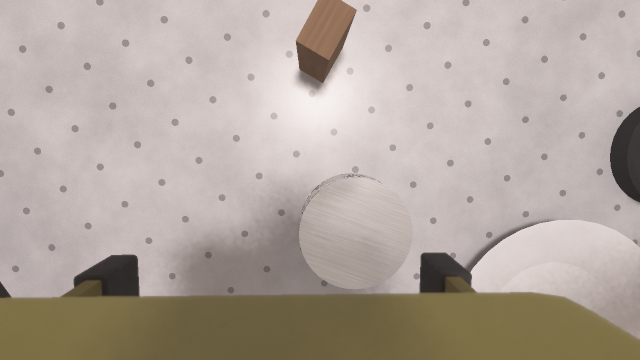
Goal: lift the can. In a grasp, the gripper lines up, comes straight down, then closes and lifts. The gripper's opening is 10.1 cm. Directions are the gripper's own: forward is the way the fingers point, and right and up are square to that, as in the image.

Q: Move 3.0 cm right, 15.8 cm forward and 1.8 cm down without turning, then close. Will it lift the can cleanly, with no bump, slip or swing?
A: No.

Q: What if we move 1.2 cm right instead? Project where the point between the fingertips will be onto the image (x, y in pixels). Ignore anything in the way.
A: [314, 278]
